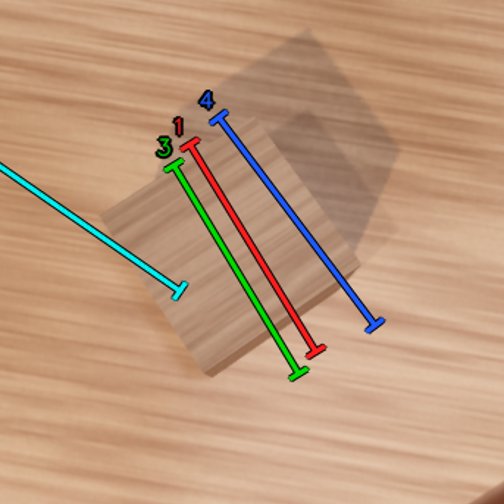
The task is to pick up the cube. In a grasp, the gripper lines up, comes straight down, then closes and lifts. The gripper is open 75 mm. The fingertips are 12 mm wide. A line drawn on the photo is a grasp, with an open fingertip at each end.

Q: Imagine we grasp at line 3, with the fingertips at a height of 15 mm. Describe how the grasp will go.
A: It's held firmly, and lifts cleanly.
